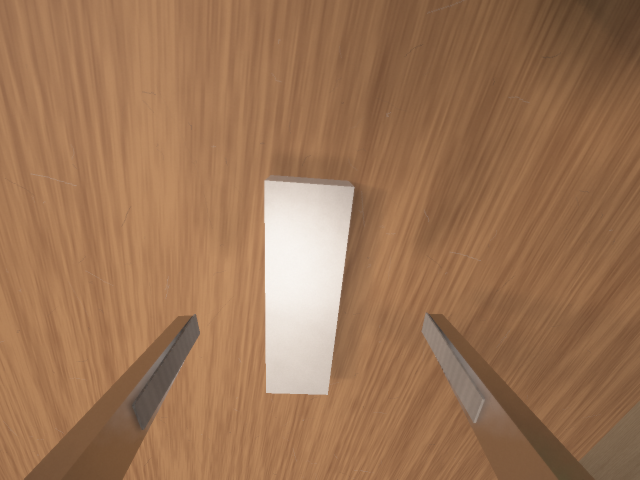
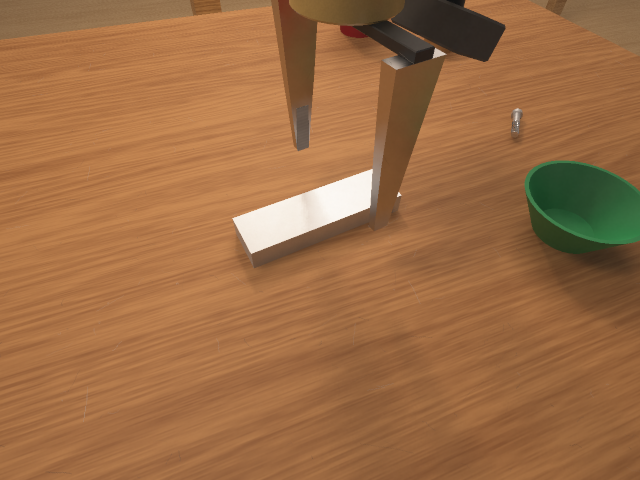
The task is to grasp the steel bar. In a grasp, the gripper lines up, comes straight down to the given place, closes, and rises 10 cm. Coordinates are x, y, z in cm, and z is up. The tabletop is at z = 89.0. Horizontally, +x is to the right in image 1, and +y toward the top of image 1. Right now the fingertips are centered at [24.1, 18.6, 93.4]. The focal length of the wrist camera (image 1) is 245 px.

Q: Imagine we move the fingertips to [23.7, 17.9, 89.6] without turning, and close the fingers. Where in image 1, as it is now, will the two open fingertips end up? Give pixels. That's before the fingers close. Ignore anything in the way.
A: [219, 290] and [388, 290]

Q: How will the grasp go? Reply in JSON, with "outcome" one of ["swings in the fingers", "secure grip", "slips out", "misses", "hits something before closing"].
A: {"outcome": "secure grip"}

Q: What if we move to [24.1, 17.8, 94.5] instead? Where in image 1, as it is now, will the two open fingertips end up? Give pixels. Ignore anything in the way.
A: [190, 358] and [430, 355]

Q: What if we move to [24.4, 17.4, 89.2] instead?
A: [235, 293] and [397, 292]
